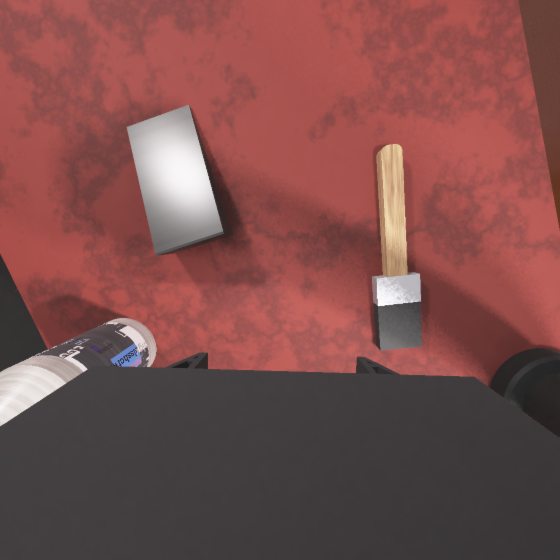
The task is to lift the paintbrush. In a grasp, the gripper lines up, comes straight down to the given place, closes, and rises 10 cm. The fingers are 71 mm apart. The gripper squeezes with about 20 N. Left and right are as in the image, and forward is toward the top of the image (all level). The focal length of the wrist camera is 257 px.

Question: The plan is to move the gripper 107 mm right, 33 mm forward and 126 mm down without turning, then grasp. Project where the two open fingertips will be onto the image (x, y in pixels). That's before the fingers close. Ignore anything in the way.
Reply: (358, 270) and (434, 272)

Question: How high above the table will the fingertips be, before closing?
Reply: 6 mm

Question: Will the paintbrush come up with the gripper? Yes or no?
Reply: Yes

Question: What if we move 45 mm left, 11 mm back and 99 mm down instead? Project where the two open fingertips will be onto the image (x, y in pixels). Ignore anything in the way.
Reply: (190, 323) and (271, 325)

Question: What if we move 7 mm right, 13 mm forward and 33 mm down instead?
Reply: (234, 320) and (352, 323)
